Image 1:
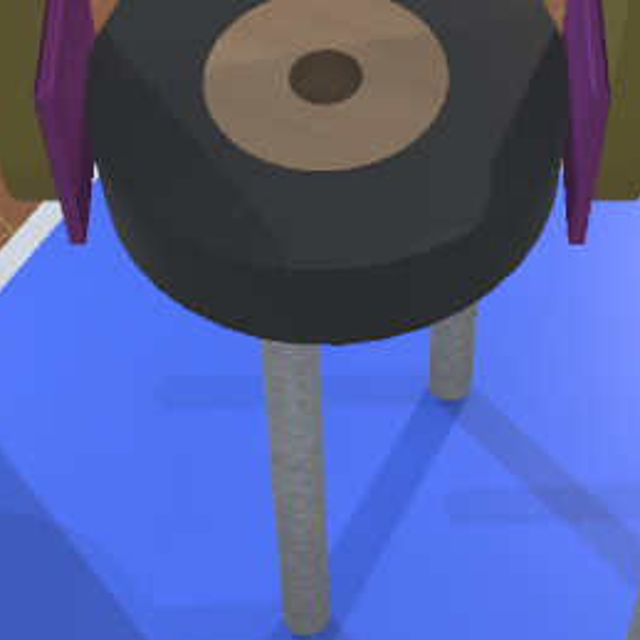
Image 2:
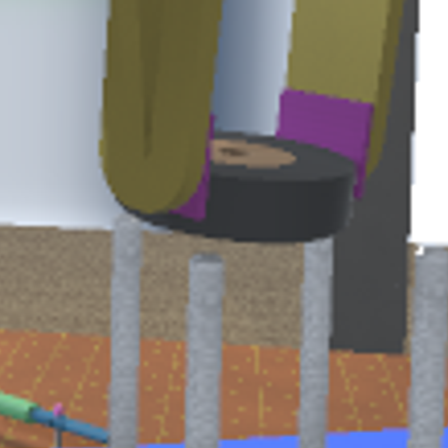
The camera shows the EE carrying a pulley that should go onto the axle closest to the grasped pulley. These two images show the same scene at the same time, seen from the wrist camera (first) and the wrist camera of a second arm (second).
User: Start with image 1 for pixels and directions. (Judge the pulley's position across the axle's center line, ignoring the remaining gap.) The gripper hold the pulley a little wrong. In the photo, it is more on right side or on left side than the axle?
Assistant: Right side
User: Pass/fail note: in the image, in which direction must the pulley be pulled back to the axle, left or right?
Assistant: Left
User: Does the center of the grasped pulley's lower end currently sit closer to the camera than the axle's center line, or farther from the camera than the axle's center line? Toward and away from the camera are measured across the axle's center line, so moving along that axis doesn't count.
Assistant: closer
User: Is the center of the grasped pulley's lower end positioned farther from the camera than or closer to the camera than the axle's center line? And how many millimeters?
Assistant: closer, 1.0 mm
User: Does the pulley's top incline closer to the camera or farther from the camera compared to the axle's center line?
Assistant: closer
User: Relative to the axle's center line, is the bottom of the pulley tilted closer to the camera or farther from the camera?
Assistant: farther
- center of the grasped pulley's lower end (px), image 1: (331, 166)
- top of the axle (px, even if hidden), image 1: (282, 220)
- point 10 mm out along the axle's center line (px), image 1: (276, 126)
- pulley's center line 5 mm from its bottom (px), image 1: (328, 122)
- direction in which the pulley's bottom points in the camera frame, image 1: [0.02, 0.46, 0.89]
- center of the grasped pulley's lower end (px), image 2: (229, 211)
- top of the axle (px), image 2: (206, 254)
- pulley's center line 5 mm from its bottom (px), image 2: (232, 181)
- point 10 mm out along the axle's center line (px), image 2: (208, 192)
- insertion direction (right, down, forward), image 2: [-0.01, 1.00, 0.09]
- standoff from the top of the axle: 6.6 mm
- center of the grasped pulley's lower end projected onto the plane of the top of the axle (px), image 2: (228, 251)
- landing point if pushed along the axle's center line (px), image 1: (333, 226)
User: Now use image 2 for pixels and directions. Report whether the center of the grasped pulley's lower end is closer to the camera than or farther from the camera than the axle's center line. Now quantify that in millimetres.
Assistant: farther, 2.8 mm
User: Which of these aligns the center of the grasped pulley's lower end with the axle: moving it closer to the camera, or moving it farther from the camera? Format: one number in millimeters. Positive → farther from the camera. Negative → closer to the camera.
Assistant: -2.8
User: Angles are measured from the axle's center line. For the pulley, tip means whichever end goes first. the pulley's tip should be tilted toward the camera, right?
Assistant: yes
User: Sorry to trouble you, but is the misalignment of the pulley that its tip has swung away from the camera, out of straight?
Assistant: Yes
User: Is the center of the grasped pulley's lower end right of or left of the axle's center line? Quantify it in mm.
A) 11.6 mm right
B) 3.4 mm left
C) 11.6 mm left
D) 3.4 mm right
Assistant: D
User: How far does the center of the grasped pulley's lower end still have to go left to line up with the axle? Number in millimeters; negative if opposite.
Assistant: 3.4
